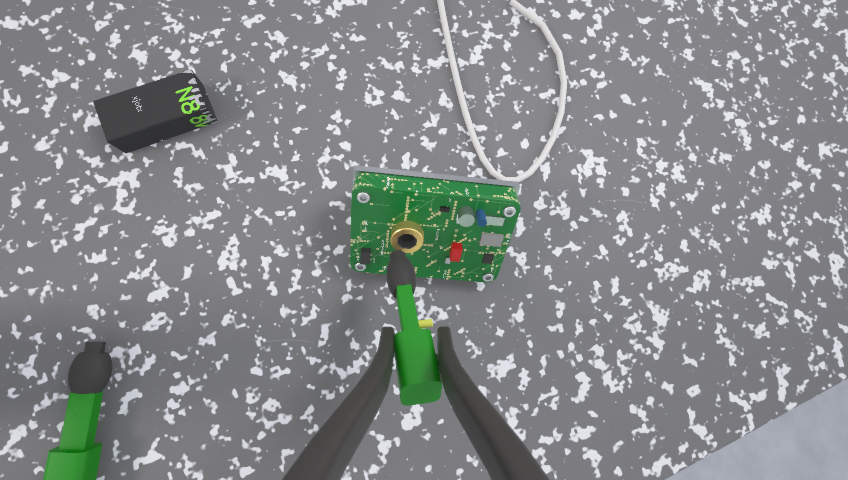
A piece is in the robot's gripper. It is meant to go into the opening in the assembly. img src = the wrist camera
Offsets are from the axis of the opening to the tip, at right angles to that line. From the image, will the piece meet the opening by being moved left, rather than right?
No
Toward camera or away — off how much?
6 mm away from the camera.
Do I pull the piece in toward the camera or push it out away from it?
Pull it in toward the camera, 6 mm.
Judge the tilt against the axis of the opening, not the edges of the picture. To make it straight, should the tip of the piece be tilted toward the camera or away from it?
The tip should be tilted 4.0° away from the camera.
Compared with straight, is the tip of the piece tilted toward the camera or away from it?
The tip is tilted 4.0° toward the camera.
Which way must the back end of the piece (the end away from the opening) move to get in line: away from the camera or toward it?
Toward it
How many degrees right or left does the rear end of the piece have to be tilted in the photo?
9.2° left.
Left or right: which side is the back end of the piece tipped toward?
Right
